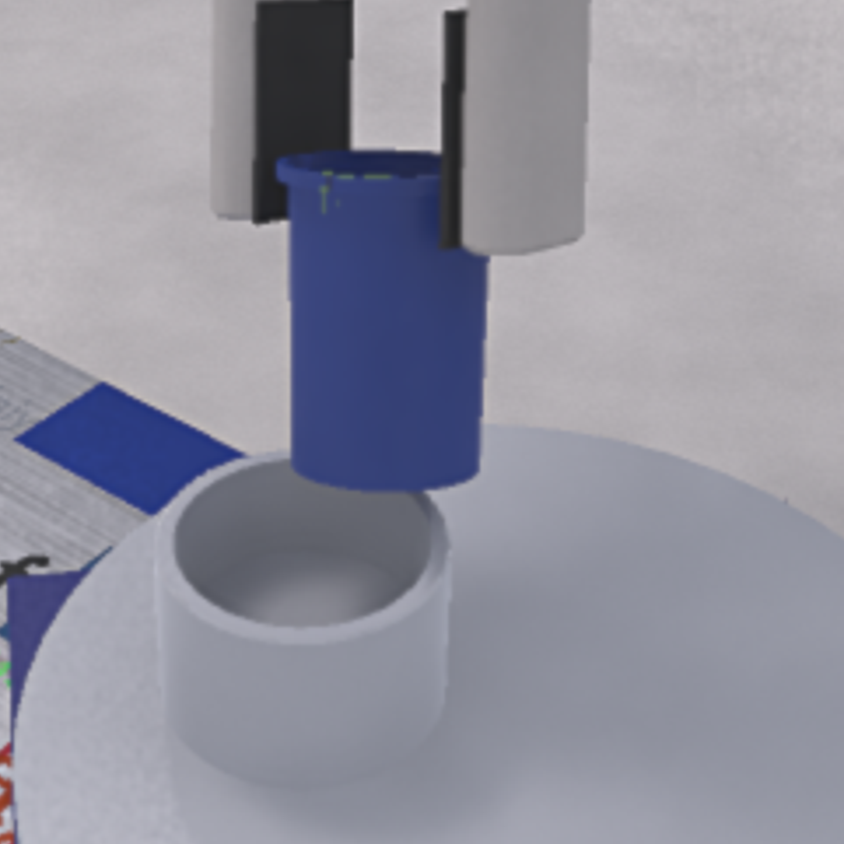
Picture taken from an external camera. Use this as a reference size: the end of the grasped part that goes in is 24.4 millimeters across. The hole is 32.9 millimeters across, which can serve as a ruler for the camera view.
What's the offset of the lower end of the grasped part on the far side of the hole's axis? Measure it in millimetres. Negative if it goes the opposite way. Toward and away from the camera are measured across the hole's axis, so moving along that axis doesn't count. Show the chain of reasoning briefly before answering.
Bottom at [385, 465], hole at [302, 538]
Gap along the axis ≈ 5.5 mm
Pushed straight in, it lands at [384, 499]
Its miss has a component of 40.1 px away from the camera
Scale that way ≈ 5.0 px/mm
Offset = 40.1 / 5.0 = 8.0 mm
Answer: +8.0
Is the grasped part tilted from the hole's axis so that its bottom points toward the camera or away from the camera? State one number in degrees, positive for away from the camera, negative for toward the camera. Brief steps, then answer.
If it were straight, the grasped part would be seen about 52° from end-on
It's seen about 74° from end-on
Its back end leans 74 - 52 = 22° away from the camera, so its bottom points toward the camera
Answer: -22
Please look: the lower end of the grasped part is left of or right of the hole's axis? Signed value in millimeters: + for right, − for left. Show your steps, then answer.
Bottom at [385, 465], hole at [302, 538]
Gap along the axis ≈ 5.5 mm
Pushed straight in, it lands at [384, 499]
Its miss has a component of 81.7 px right
Scale that way ≈ 7.78 px/mm
Offset = 81.7 / 7.78 = 10.5 mm
Answer: +10.5
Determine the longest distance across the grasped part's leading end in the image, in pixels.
189 px
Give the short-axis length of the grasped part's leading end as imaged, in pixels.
52 px
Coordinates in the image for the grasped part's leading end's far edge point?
[383, 440]
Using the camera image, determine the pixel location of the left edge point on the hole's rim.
[173, 536]
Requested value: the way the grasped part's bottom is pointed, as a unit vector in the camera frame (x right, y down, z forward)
[-0.02, 0.99, 0.10]
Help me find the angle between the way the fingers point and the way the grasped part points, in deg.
0°
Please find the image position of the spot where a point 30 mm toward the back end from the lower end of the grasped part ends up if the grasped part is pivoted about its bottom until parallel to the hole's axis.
[389, 267]
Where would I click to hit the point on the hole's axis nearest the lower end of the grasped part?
[302, 503]
